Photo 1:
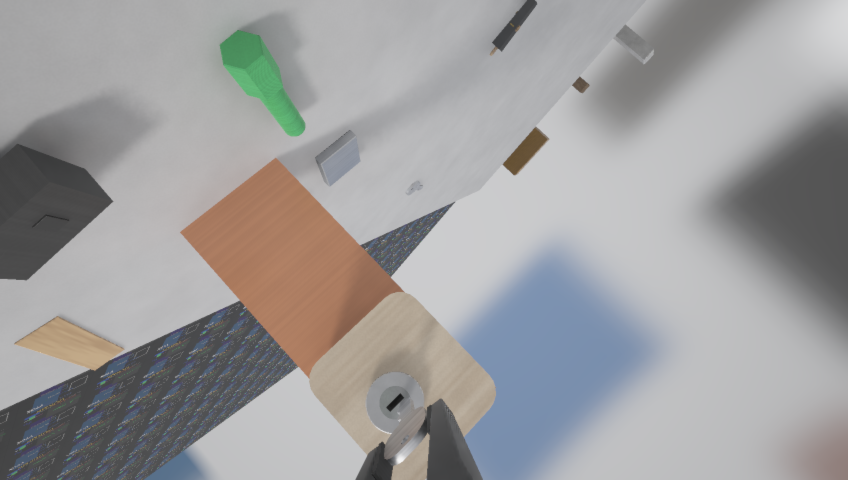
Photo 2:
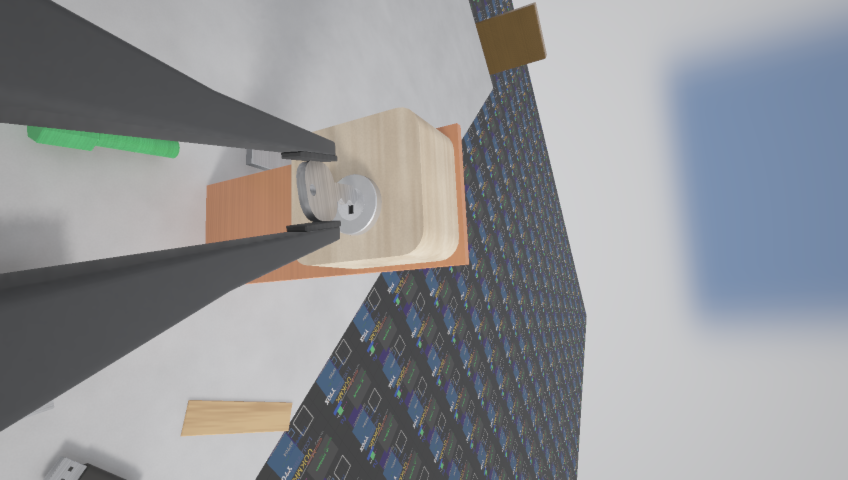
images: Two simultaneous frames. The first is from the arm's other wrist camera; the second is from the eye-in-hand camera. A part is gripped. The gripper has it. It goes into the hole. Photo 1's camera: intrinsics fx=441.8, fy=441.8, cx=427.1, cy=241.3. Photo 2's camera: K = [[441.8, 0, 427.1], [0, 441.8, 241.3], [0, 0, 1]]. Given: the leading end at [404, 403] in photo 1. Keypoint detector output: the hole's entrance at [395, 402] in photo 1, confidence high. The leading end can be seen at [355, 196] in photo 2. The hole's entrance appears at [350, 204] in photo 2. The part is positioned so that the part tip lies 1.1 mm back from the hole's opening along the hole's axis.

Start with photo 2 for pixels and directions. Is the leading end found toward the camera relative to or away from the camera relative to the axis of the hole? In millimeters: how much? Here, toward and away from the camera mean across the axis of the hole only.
Toward, 1.9 mm
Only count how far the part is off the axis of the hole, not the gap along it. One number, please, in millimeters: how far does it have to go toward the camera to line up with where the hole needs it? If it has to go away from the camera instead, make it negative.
-1.9 mm
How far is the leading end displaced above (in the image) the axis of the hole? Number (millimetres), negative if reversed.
3.7
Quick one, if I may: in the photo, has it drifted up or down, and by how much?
Up, 3.7 mm
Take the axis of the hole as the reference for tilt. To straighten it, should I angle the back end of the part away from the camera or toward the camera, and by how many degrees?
Away from the camera, 15 degrees
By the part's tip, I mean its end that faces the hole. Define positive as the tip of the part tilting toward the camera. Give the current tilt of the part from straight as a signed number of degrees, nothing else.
-15
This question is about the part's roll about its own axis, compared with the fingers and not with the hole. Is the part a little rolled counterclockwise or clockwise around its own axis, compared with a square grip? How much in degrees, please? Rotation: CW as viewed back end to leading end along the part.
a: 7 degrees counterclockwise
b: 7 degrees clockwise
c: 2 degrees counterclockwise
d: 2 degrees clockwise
a
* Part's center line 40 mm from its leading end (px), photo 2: [305, 190]
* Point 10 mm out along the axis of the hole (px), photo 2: [335, 199]
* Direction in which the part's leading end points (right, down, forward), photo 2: [0.26, -0.05, 0.96]
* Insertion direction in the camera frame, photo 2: [0.46, 0.10, 0.88]
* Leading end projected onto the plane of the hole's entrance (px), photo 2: [356, 196]
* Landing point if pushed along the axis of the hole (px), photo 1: [404, 403]
